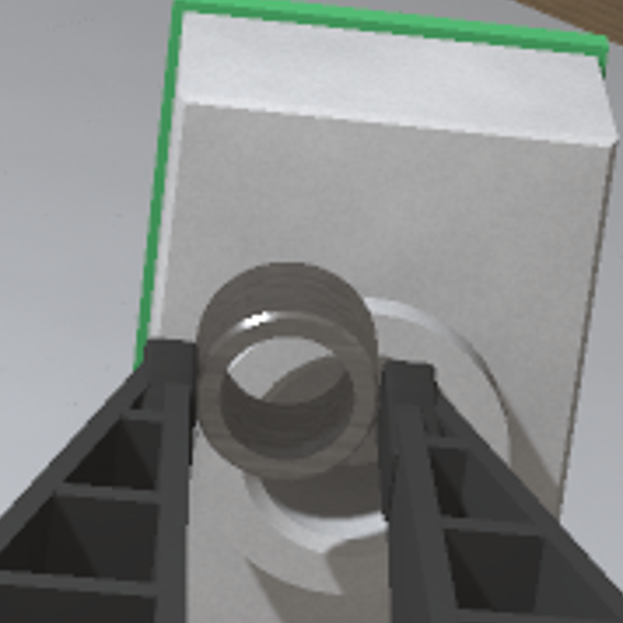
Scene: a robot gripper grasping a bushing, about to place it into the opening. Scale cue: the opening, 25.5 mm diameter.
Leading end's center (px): (286, 344)
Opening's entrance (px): (354, 455)
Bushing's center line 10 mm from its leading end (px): (287, 377)
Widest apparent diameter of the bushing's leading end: 181 px
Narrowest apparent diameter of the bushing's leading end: 164 px
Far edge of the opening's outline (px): (357, 544)
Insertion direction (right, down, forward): [-0.11, -0.35, 0.93]
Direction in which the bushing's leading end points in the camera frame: [-0.11, -0.35, 0.93]
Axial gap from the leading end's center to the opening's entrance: 11 mm
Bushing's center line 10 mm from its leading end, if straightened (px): (287, 377)
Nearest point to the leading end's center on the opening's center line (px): (356, 491)
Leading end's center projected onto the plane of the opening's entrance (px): (286, 311)

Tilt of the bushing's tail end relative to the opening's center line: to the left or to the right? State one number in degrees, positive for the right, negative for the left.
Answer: 0

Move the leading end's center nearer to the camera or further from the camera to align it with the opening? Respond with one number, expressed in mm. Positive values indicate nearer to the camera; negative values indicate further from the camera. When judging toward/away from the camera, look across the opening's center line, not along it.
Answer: -20

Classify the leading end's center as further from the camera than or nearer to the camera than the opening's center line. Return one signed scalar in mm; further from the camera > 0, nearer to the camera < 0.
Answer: -20
